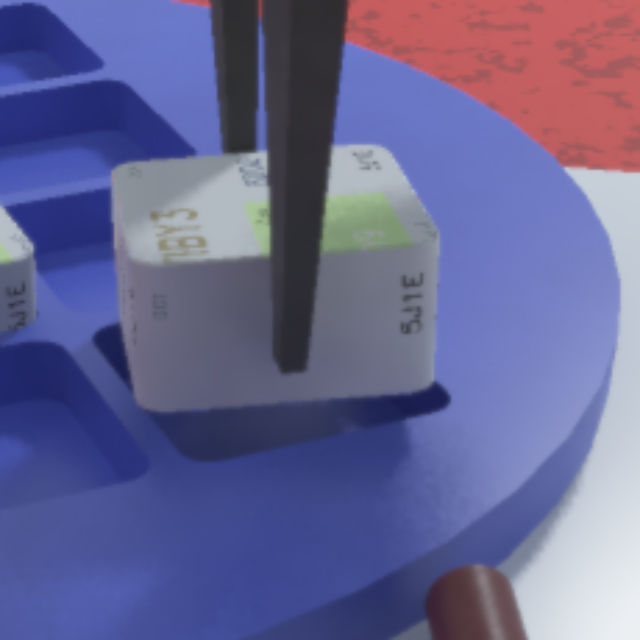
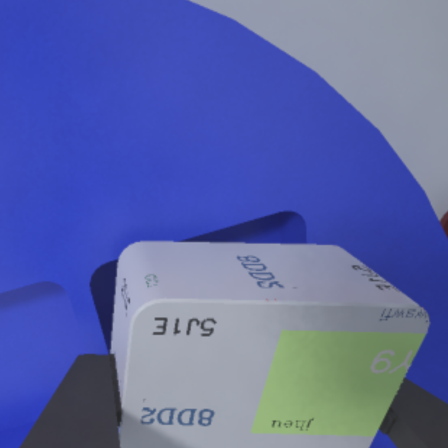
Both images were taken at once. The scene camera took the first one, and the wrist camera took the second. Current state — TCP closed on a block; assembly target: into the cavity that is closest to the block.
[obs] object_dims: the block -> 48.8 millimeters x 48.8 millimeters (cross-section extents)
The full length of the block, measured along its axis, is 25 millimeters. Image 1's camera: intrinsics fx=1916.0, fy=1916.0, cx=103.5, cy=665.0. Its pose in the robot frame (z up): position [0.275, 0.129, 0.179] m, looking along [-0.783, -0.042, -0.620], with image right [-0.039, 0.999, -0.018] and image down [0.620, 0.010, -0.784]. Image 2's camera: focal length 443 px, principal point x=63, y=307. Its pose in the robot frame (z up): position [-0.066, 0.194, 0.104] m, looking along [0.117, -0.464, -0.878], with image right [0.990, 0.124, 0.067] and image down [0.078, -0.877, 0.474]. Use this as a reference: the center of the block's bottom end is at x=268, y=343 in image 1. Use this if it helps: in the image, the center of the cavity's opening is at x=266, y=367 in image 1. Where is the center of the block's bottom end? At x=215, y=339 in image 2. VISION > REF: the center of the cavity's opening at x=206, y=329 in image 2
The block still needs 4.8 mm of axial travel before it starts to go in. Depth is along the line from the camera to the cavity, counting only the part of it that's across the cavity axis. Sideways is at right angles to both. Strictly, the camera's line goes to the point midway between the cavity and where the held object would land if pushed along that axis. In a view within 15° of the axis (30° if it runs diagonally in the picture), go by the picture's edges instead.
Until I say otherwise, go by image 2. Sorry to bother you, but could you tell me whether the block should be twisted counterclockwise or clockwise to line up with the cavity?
Counterclockwise
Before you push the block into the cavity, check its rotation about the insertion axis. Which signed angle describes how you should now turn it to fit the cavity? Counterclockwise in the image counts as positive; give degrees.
+17°
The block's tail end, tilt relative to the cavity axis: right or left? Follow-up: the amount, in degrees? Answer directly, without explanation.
left, 5 degrees
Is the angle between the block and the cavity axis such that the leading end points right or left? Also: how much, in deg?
right, 5 degrees
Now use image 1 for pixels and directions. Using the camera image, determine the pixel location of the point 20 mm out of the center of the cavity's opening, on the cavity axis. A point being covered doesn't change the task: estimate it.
x=270, y=261
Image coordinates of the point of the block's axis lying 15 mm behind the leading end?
x=267, y=260
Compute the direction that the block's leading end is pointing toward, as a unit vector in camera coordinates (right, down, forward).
[0.05, 0.83, 0.55]
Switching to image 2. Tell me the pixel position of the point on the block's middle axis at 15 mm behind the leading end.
x=235, y=380
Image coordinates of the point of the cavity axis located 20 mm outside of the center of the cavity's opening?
x=240, y=379
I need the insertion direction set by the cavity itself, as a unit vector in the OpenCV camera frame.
[-0.07, -0.47, 0.88]
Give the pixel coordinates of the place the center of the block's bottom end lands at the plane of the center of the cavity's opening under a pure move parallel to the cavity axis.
x=208, y=329
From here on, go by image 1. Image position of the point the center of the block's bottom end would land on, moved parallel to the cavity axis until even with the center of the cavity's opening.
x=267, y=367
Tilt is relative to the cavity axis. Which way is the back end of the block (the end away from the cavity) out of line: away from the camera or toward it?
Away from the camera
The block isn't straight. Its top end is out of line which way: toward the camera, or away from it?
away
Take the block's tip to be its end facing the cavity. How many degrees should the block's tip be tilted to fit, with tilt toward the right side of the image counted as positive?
-3°
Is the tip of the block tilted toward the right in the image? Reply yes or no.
yes
